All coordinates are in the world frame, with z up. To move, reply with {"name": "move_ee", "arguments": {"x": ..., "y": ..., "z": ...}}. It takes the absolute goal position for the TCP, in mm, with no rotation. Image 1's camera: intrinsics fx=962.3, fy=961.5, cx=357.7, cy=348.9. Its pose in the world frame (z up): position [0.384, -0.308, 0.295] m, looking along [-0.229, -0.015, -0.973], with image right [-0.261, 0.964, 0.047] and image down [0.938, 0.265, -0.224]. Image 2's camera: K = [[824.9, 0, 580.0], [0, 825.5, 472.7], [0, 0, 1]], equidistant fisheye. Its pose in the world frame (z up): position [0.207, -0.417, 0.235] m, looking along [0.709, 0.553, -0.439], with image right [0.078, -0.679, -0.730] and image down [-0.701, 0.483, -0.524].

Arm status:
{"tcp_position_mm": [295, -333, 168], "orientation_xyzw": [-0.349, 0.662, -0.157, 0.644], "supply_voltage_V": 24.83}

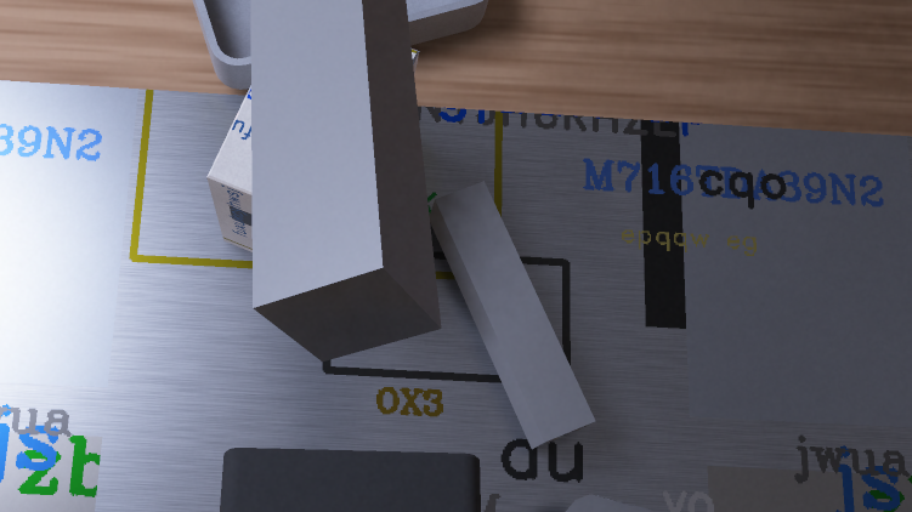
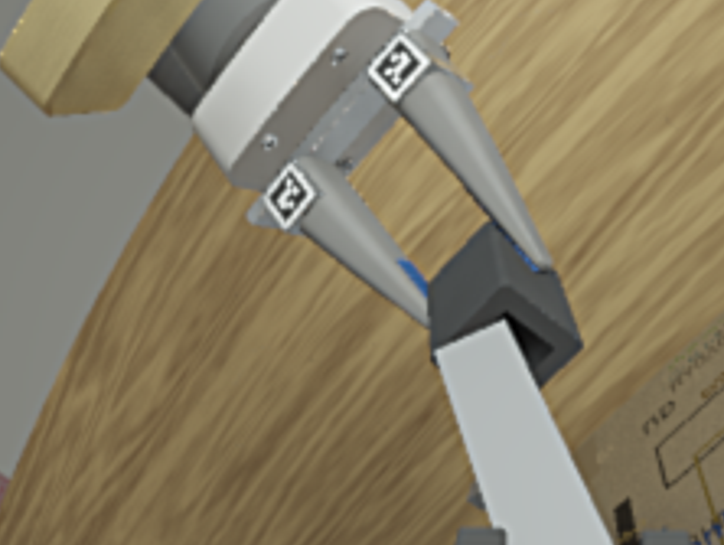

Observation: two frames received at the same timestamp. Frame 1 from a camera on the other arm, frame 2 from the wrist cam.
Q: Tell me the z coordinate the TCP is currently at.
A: 168
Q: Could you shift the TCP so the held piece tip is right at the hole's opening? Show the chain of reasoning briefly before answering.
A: Now at [295, -333, 168]
Move by [18, 5, -9]
x: 295 + 18 = 313
y: -333 + 5 = -328
z: 168 - 9 = 159
Answer: {"name": "move_ee", "arguments": {"x": 313, "y": -328, "z": 159}}
